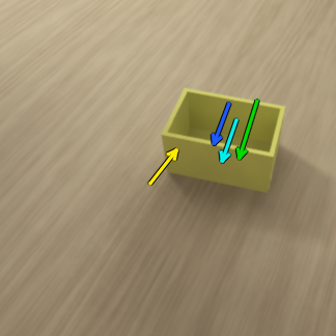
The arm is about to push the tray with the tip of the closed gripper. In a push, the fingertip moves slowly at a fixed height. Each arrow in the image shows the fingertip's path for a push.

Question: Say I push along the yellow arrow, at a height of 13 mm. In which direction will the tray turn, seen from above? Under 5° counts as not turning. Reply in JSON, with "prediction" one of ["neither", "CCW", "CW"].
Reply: {"prediction": "CW"}
